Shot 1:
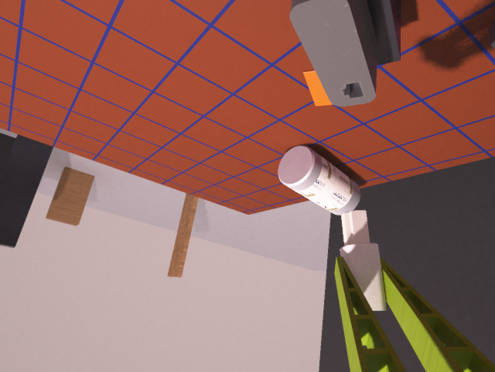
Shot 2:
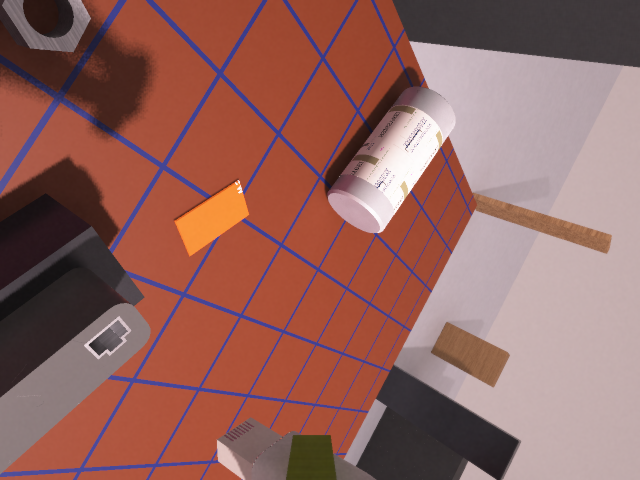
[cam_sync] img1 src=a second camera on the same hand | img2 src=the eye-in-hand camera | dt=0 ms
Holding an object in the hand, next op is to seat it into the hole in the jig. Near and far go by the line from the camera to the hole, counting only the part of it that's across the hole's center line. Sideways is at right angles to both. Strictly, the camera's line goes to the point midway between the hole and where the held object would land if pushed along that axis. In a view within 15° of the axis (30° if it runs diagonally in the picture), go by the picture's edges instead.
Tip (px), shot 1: [354, 213]
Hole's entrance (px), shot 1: [354, 90]
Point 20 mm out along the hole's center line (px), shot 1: [352, 123]
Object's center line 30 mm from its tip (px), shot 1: [362, 280]
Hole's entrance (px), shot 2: [108, 337]
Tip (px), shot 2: [234, 438]
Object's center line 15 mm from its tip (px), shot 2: [274, 465]
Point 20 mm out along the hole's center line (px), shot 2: [138, 366]
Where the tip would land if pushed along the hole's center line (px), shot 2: [114, 325]
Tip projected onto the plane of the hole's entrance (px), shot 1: [360, 93]
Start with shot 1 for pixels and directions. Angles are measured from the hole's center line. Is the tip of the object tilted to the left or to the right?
The tip is tilted to the left.
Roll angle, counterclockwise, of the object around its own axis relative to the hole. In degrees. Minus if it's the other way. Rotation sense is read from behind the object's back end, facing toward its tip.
-30
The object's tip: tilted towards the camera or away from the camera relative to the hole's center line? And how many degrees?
Towards, 4 degrees
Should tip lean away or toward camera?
away
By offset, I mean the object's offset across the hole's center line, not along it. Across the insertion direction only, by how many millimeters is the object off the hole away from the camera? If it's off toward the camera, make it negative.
+3.1 mm
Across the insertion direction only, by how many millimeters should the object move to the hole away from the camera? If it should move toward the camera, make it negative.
-3.1 mm
